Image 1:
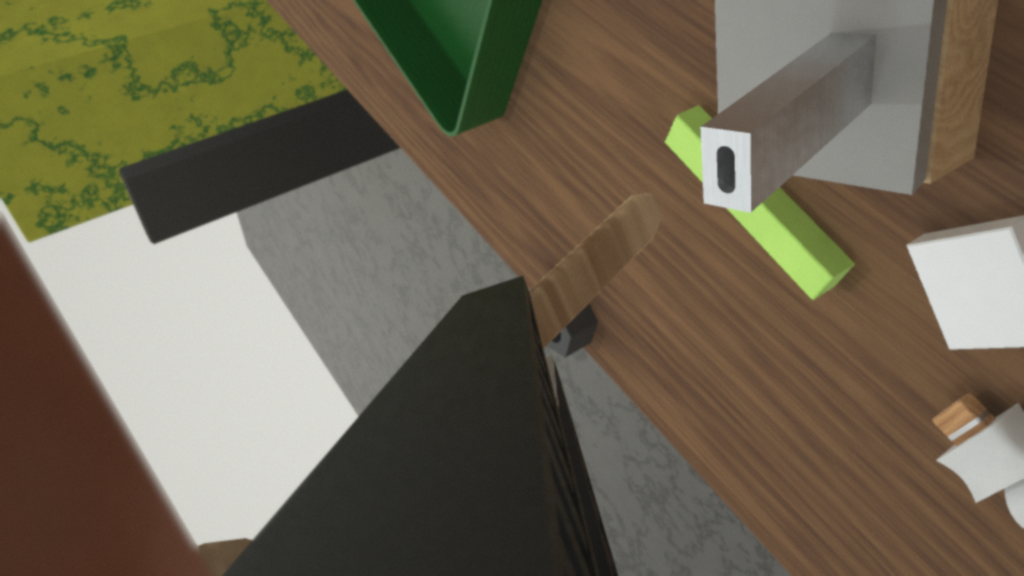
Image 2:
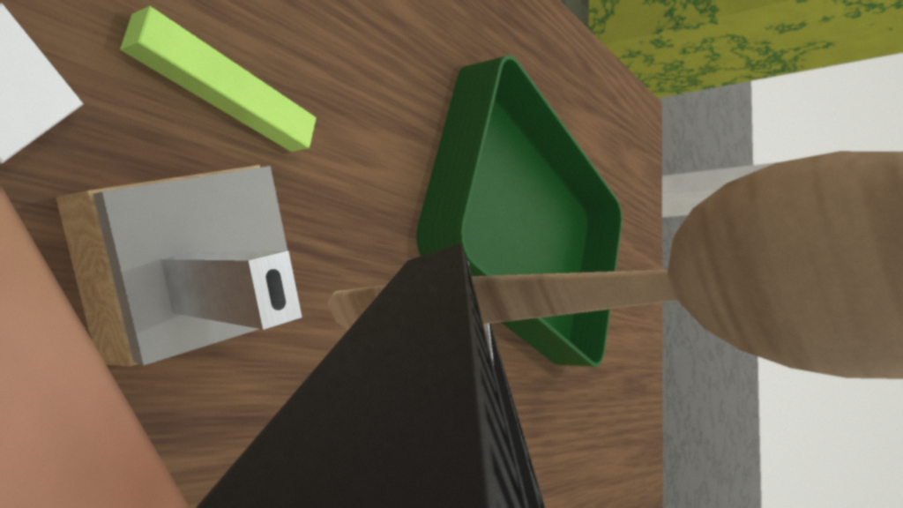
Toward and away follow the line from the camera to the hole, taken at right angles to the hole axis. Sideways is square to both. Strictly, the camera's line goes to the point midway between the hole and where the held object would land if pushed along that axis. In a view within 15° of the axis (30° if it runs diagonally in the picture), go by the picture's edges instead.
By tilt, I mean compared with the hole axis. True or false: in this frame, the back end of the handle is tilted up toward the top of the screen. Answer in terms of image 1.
False

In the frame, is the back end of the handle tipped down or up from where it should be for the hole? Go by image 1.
down

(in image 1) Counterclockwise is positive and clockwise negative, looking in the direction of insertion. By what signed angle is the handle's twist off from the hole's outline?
+13°

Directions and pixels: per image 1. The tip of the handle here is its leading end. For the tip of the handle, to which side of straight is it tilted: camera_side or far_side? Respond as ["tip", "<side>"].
["tip", "camera_side"]

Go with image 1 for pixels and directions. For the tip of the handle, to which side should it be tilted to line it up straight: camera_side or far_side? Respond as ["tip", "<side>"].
["tip", "far_side"]

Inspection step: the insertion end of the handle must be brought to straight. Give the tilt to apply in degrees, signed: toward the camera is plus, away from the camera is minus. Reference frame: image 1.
-4°

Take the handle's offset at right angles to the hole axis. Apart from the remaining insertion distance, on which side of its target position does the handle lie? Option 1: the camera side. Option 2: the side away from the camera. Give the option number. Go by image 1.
1

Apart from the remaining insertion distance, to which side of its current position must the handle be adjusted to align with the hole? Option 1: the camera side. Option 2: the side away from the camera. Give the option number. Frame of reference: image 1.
2

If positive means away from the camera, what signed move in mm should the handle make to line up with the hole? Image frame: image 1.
+3 mm

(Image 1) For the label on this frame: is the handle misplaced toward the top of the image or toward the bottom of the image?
Top
